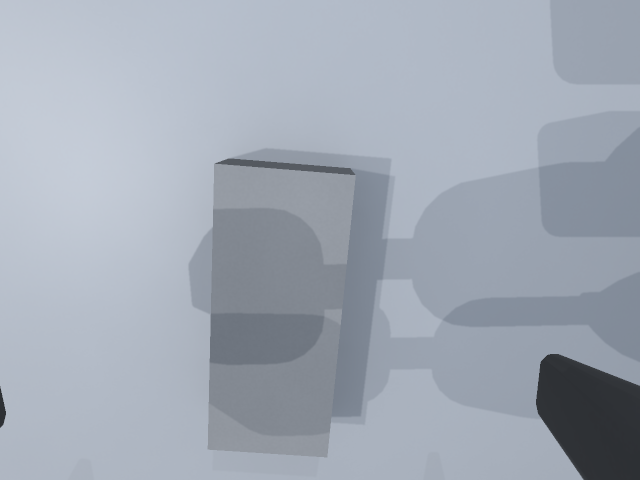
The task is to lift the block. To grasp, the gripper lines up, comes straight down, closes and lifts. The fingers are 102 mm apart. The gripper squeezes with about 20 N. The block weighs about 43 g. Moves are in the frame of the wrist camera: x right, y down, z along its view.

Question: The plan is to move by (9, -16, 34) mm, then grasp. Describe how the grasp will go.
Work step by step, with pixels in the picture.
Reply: Open fingertips: (128, 290) and (509, 282)
Their height above the table: 11 mm
Way in: clear.
The fingers overlap it by 7 mm from their tips.
Width at the pads: 34 mm
Once gripped, the pads press on it about 5° from head-on.
Weight: about 43 g
Center of mass: (278, 309), 8 mm horizontally from the middle of where it's gripped
The pads can hold that.
Answer: It's held firmly, and lifts cleanly.
